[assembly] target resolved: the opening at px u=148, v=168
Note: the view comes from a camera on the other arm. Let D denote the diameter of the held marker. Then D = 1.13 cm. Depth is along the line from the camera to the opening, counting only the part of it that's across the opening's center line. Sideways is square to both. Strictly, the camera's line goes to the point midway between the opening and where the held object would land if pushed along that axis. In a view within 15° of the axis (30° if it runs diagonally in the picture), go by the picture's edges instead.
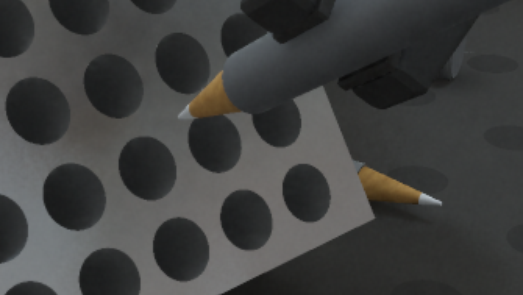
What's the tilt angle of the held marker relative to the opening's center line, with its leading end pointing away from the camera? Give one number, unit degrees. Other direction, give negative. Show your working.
If it were straight, the held marker would be seen about 34° from end-on
It's seen about 33° from end-on
Its rear end leans 34 - 33 = 1° toward the camera, so its leading end points away from the camera
So: 1
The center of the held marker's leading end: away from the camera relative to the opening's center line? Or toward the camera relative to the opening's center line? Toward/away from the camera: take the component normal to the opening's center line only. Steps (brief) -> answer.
Leading end at [180, 117], opening at [148, 168]
Gap along the axis ≈ 7.3 mm
Pushed straight in, it lands at [162, 127]
Its miss has a component of 31.8 px away from the camera
Scale that way ≈ 4.27 px/mm
Offset = 31.8 / 4.27 = 7.4 mm
So: Away
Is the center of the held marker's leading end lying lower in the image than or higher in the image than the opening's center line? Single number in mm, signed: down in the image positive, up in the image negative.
-5.8
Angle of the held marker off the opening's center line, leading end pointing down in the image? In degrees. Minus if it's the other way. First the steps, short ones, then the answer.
Leading end at [180, 117]
50 mm back along its center line: [343, 34]
If it were straight, that would be at [344, 26]
The difference has a component of 6.4 px down in the image
At about 6.73 px/mm, that's 6.4 / 6.73 = 1.0 mm
Its rear end leans asin(1.0 / 50) = 1° that way, so its leading end points up in the image
So: -1
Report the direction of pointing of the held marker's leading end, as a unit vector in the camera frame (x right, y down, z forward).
[-0.49, 0.10, 0.87]
